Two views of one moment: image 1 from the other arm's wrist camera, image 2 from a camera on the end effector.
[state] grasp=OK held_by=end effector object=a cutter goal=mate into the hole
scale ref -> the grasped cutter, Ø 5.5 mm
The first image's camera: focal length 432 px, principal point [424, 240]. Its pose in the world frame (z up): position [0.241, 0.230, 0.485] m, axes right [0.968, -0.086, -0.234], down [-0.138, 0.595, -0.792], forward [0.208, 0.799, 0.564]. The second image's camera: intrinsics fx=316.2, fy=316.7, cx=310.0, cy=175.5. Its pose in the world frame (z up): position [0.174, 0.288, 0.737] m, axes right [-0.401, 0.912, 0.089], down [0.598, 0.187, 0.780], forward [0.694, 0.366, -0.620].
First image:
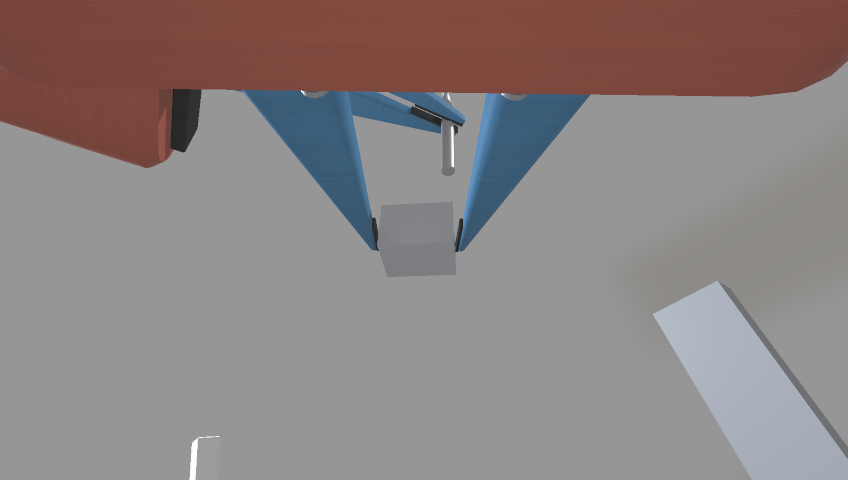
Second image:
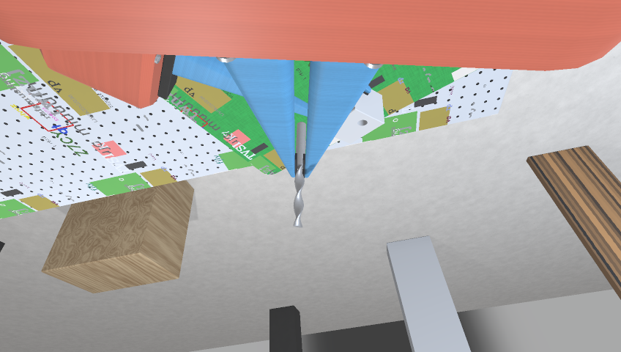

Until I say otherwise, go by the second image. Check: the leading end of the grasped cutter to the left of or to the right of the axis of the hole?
Left

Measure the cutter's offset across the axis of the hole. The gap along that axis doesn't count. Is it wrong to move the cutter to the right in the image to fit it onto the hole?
No
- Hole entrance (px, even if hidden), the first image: [403, 222]
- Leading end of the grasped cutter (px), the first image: [447, 171]
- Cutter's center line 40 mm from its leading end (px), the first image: [447, 107]
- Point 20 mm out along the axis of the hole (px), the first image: [405, 189]
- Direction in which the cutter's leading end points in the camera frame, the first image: [-0.03, 0.80, -0.60]
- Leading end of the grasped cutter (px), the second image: [301, 123]
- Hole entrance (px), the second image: [362, 122]
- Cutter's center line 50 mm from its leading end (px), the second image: [298, 204]
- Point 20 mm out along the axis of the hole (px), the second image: [364, 152]
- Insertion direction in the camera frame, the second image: [0.02, -0.91, 0.42]
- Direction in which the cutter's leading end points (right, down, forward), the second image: [0.02, -0.91, 0.42]
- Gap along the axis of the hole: 1 mm
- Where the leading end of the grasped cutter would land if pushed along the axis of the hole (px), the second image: [301, 123]
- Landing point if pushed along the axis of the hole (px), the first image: [447, 173]

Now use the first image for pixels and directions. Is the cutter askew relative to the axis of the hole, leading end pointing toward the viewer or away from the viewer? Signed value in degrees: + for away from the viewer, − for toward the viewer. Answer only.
0.0

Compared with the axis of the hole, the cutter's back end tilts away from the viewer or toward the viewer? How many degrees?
0.0°
